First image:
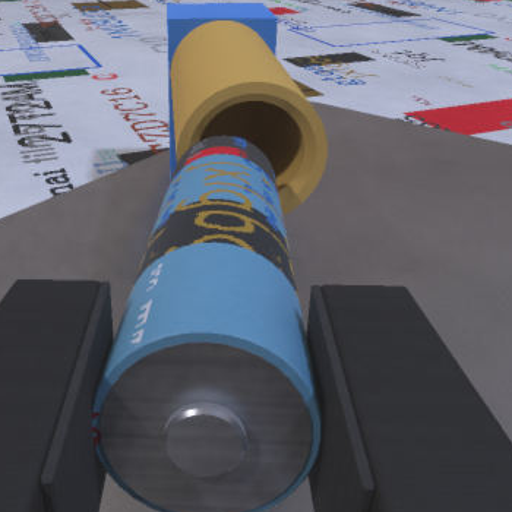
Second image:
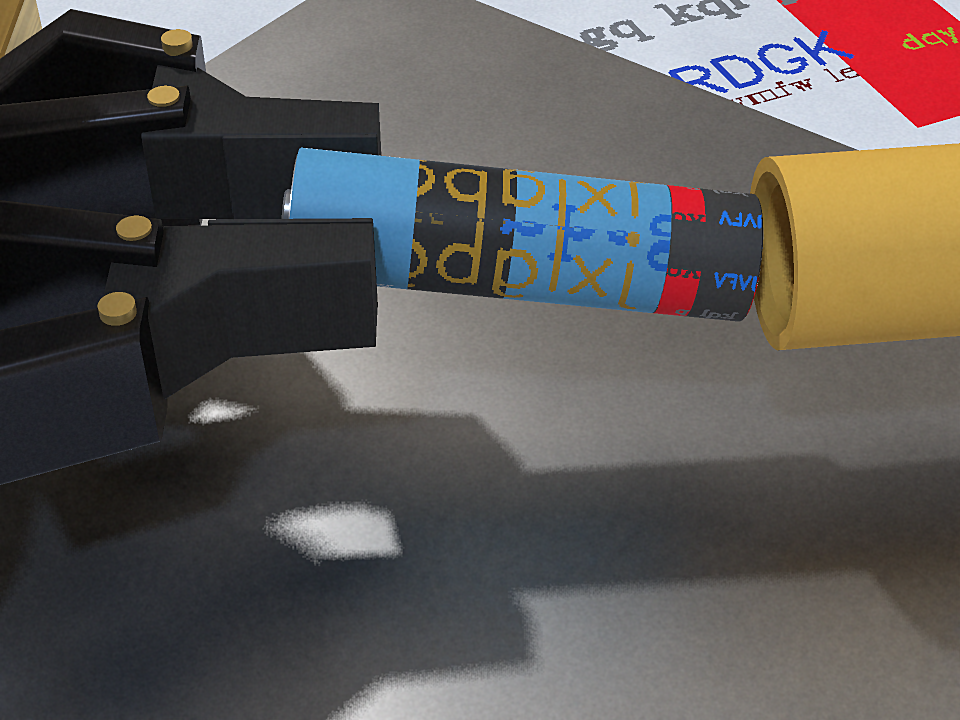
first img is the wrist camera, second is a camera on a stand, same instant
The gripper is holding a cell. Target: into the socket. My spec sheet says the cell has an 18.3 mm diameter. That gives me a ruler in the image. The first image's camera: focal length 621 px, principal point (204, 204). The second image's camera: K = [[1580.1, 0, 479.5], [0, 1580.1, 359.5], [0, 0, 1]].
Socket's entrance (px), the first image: (252, 156)
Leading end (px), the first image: (223, 185)
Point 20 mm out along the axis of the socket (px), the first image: (271, 207)
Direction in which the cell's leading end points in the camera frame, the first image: [0.05, -0.33, 0.94]
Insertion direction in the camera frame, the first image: [-0.07, -0.44, 0.89]
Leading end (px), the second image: (748, 258)
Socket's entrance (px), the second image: (771, 254)
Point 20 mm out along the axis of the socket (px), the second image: (628, 264)
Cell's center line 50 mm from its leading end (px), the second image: (399, 223)
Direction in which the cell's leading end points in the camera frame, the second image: [0.99, 0.09, 0.06]
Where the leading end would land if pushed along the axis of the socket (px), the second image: (759, 257)
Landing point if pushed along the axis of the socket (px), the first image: (223, 182)

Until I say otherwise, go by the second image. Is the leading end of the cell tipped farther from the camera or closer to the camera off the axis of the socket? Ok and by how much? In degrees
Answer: Closer, 1°

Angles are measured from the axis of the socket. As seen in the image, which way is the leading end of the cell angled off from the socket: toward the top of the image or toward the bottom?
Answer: bottom

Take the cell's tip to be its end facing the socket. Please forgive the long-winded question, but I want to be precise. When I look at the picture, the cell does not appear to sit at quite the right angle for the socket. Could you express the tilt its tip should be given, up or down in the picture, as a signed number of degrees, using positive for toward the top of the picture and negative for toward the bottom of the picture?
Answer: +10°

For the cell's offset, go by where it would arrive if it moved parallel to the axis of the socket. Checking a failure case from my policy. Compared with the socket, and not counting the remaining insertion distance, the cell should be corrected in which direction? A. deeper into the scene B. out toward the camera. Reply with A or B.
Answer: B

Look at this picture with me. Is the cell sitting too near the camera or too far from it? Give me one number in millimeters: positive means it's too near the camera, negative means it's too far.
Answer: -7.0 mm

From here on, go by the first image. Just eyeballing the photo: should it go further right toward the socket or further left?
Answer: It should go further right.

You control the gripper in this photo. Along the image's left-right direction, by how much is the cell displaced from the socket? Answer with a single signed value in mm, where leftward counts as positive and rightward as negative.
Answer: +6.3 mm
